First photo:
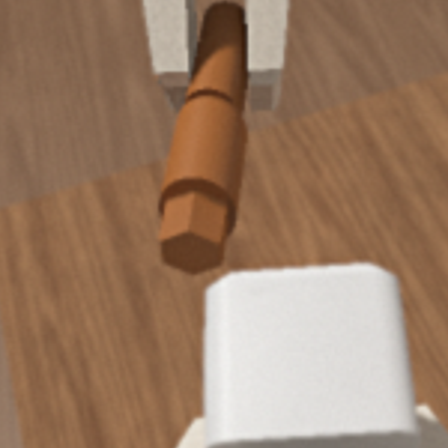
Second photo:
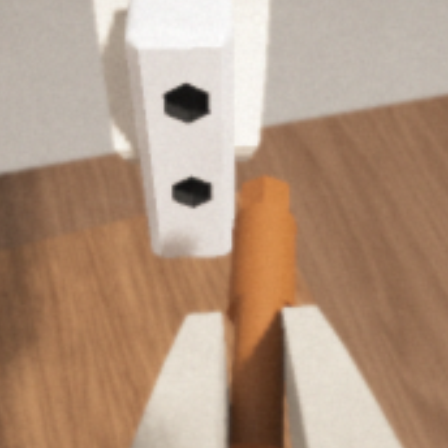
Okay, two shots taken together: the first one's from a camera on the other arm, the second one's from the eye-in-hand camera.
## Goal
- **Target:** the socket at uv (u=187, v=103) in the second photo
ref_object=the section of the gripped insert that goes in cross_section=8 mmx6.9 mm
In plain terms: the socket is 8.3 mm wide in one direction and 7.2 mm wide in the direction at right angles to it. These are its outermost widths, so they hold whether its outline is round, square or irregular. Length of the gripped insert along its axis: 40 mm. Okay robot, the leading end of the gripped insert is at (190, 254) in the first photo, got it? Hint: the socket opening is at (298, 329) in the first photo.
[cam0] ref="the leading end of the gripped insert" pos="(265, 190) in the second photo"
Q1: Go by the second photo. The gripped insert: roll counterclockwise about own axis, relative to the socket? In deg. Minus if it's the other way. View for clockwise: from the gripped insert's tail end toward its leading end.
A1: 3.6
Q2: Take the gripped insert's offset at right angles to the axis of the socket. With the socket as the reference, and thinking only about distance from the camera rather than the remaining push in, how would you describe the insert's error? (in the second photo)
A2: Further from the camera than the target
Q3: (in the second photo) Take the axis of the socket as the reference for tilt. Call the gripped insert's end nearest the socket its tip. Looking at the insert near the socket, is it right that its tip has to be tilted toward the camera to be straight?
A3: No
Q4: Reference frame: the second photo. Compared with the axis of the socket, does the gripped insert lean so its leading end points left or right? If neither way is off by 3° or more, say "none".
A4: Right
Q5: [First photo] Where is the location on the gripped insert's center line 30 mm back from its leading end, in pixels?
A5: (219, 87)
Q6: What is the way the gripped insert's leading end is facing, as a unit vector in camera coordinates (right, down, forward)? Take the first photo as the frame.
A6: [-0.07, 0.78, -0.62]
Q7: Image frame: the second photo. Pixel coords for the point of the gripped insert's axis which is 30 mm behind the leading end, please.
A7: (259, 380)
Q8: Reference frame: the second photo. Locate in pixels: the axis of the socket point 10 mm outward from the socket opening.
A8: (187, 147)
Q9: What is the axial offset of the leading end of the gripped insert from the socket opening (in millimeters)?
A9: 14 mm
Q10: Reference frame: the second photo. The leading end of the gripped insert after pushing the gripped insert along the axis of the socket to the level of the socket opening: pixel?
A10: (259, 130)
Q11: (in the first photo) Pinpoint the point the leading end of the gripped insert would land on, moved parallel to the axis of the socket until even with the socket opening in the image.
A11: (188, 364)
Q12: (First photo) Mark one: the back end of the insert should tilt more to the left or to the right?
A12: left
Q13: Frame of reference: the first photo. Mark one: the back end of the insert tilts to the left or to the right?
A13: right
